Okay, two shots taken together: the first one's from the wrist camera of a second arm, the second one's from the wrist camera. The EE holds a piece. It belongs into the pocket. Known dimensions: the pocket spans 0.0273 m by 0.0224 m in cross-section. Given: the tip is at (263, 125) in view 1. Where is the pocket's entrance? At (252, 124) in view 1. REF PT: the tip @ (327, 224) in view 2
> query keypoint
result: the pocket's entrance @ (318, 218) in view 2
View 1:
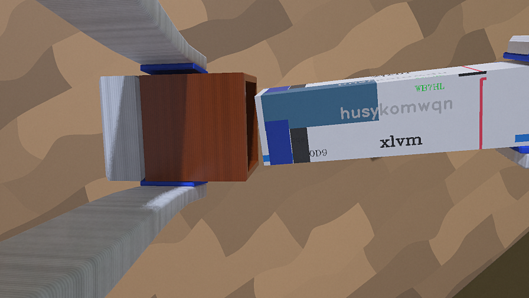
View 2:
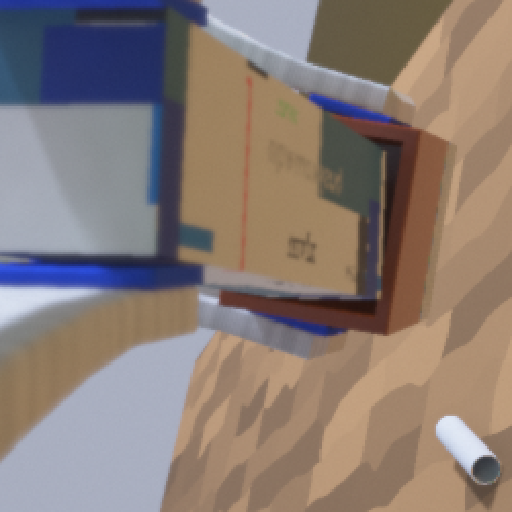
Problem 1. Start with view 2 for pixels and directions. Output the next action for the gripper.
Swing the piece's rear end 2.7° right and 5.4° down in the image, pivoting on its tip. Turn it 8.5° clockwise, as seen from its rear end. Shift the piece 2 mm left. Then push it straight in.
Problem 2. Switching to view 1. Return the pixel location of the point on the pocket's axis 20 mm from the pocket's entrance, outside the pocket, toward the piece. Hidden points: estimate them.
(314, 123)
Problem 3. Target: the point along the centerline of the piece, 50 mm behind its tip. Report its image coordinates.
(423, 110)
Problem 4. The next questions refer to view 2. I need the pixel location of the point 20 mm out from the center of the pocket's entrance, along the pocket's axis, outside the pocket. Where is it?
(285, 217)
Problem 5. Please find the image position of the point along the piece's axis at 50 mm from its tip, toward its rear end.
(213, 182)
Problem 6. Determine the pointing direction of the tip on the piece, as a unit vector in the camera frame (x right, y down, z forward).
[0.18, 0.09, 0.98]
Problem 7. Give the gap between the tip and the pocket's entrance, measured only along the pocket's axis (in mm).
3 mm
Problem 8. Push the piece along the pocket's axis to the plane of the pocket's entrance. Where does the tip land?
(332, 224)
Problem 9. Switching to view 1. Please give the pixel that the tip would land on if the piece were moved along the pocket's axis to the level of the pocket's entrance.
(253, 125)
